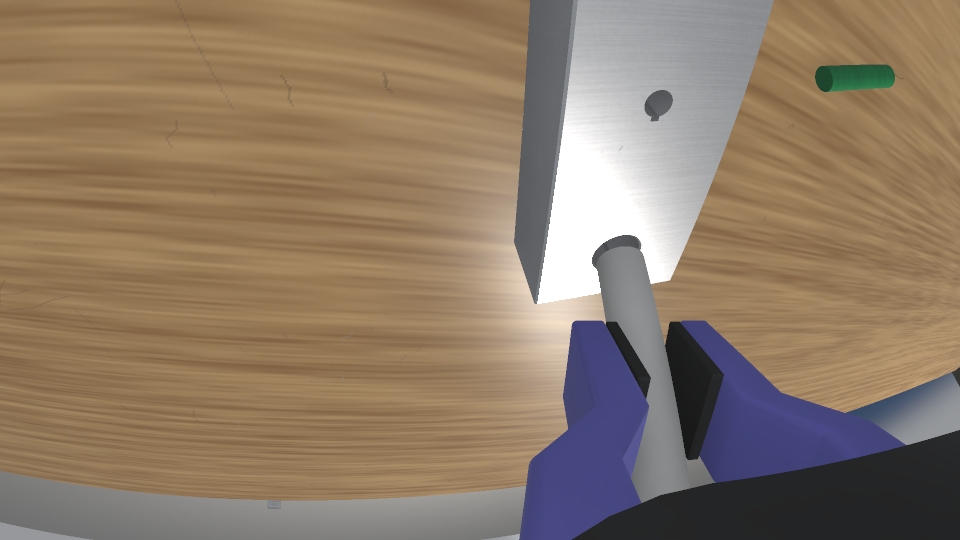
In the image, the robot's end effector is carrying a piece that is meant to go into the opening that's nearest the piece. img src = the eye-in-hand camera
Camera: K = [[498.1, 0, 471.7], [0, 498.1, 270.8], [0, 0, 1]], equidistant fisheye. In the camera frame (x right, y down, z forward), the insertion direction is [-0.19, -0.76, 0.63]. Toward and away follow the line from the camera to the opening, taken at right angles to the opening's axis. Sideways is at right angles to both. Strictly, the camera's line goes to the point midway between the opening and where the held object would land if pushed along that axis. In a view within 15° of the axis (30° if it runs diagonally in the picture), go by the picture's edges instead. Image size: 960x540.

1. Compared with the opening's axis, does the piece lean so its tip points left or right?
Right
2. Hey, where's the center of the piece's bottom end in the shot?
[620, 261]
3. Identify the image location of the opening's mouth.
[616, 253]
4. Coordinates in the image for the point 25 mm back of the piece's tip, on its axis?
[638, 355]
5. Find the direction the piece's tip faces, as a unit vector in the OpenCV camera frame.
[0.01, -0.79, 0.61]
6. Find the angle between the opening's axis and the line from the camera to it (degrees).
55
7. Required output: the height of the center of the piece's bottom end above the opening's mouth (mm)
2
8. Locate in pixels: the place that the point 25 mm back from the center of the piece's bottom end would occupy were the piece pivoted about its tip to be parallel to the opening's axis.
[661, 350]
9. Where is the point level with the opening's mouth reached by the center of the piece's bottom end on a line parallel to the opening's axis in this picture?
[616, 254]
